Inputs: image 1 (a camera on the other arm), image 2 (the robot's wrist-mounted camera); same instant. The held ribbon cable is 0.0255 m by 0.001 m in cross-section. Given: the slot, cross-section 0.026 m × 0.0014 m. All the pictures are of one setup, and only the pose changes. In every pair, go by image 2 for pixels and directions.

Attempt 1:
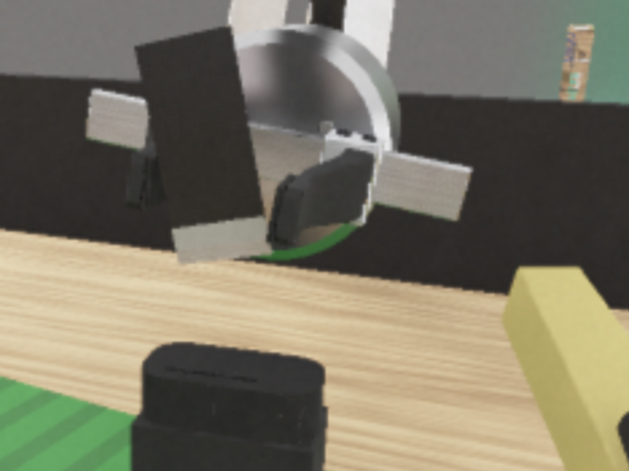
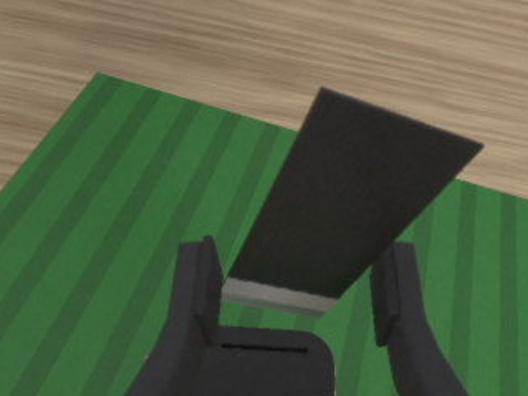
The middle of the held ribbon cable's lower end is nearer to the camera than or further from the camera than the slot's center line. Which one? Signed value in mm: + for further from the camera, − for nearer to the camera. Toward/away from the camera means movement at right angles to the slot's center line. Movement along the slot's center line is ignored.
-4
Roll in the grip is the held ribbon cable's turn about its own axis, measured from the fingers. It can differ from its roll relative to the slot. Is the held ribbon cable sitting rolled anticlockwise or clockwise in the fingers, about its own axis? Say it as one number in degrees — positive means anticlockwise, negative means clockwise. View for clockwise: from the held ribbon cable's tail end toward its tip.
-0.1
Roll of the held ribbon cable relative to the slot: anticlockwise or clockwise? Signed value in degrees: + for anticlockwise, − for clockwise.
0.0
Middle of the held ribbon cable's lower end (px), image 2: (270, 308)
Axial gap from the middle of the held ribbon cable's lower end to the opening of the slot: 32 mm

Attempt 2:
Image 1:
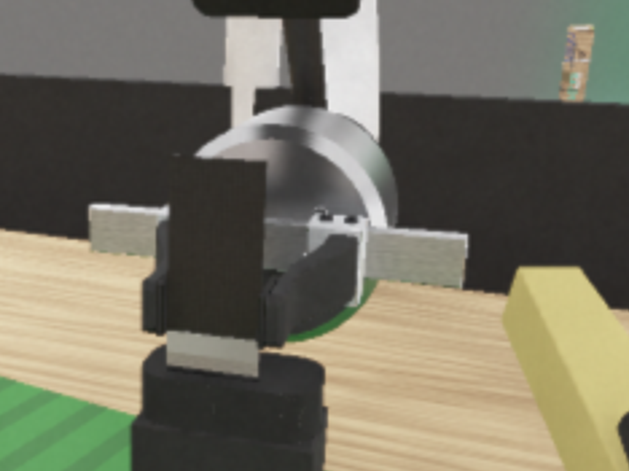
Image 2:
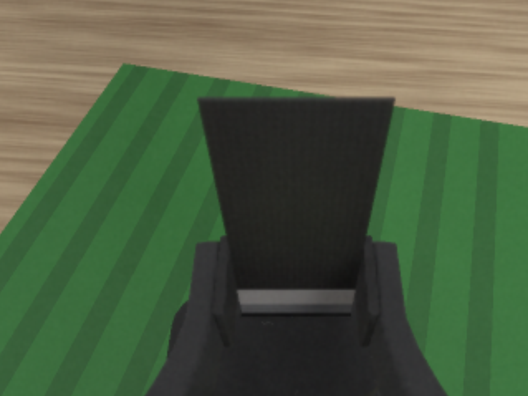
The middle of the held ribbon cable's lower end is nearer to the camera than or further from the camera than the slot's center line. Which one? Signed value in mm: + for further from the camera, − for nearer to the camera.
0
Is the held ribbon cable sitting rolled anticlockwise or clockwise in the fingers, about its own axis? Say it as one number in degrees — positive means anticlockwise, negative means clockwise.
0.0
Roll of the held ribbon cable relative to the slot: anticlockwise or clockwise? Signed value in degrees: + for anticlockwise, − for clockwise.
0.0
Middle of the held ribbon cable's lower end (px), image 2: (296, 310)
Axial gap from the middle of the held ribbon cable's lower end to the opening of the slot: 1 mm

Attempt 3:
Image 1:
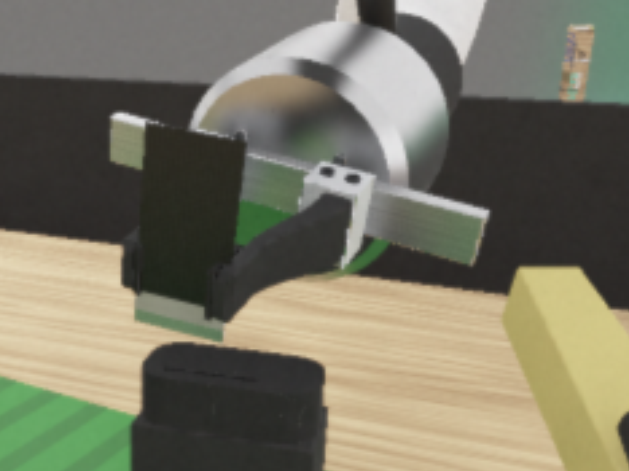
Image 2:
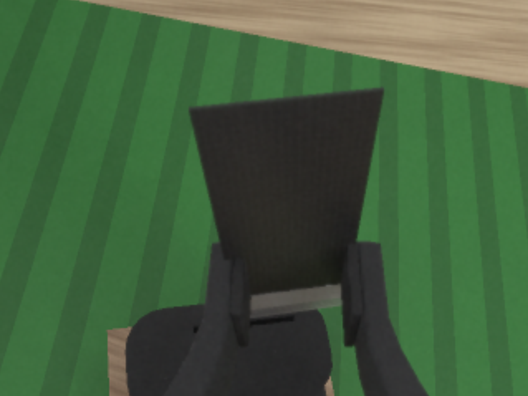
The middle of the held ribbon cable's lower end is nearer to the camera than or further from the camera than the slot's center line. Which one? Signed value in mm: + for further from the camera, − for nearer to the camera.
4
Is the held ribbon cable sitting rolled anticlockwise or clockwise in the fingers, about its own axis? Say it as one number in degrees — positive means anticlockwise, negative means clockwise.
9.1
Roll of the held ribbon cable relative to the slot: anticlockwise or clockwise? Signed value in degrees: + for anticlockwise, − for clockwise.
-1.4
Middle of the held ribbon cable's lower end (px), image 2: (291, 310)
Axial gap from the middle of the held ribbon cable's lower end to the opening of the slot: 11 mm

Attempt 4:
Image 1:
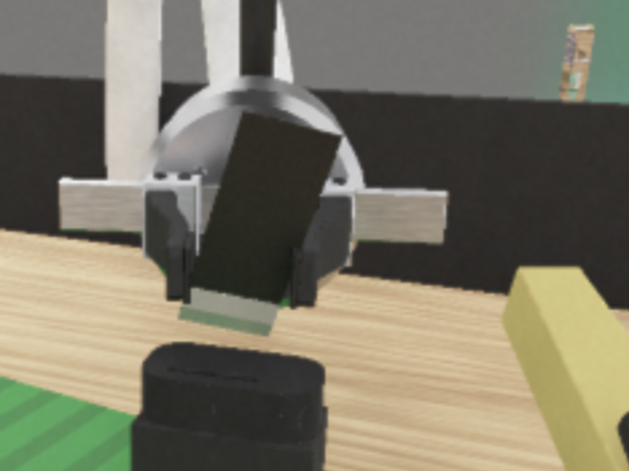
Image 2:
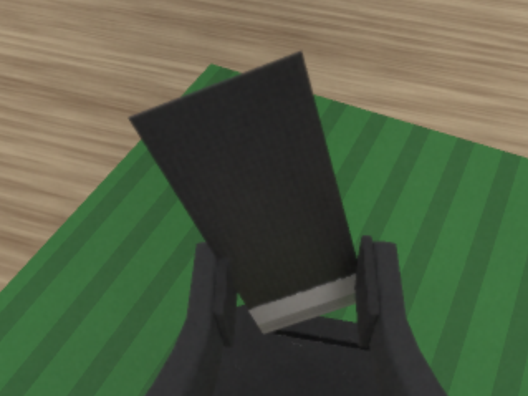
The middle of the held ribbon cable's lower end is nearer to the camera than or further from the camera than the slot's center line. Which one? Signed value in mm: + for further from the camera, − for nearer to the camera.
0
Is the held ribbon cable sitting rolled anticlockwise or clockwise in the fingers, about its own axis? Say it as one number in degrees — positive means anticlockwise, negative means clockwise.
11.3
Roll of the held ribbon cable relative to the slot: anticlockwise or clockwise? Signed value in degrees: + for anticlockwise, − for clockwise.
23.3
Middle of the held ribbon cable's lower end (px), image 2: (314, 315)
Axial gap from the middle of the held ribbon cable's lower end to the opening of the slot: 14 mm
